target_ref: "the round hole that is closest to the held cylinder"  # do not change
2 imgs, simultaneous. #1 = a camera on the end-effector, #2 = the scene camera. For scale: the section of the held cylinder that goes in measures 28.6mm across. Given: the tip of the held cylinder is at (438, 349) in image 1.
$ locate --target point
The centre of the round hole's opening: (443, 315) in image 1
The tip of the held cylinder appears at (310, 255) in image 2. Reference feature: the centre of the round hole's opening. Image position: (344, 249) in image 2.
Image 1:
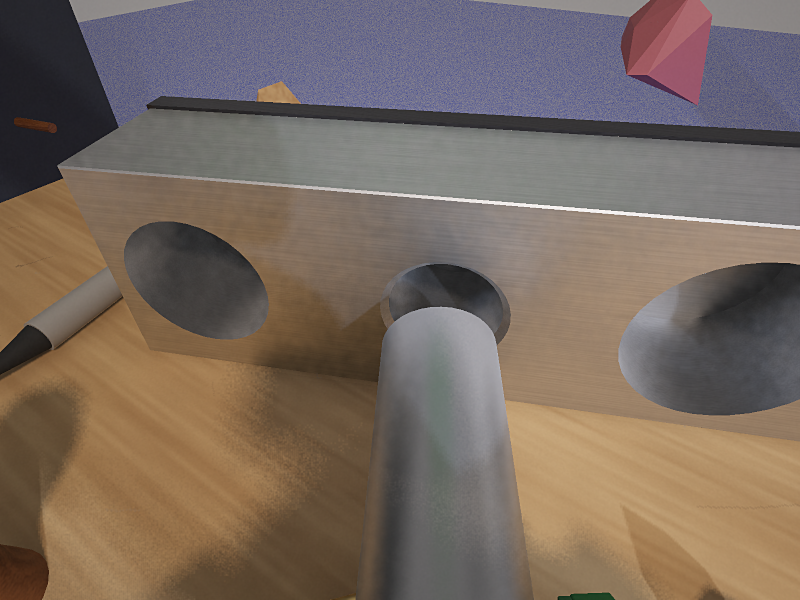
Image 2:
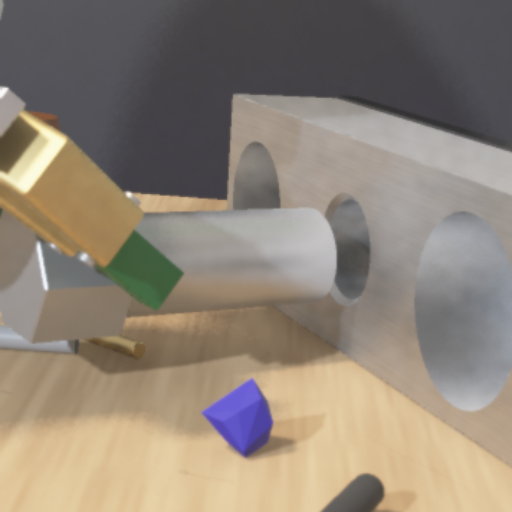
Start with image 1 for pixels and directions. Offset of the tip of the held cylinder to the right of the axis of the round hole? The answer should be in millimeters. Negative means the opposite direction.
+0.2
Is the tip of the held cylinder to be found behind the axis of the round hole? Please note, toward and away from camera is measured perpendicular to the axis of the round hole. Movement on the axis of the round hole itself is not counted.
yes
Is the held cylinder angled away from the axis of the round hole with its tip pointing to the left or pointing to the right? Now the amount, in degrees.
left, 7.8°
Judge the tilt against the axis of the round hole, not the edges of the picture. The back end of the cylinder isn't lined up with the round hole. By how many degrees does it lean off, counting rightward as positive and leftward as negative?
+7.8°
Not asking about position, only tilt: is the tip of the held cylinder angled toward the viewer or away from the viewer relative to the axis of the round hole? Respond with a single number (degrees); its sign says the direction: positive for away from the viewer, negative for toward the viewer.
+1.1
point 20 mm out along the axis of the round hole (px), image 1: (434, 371)
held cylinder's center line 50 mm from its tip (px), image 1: (442, 560)
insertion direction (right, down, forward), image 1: [0.18, -0.64, 0.74]
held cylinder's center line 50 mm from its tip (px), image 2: (157, 263)
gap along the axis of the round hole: 11.3 mm
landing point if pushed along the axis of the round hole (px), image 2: (344, 254)
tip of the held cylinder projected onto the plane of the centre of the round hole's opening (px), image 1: (443, 319)
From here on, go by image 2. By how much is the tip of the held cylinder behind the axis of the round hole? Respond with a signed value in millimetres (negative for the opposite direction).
+0.3
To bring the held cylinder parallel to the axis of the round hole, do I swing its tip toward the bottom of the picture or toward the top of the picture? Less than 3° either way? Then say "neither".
neither
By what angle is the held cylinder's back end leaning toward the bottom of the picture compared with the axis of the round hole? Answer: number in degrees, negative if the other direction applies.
+1.4
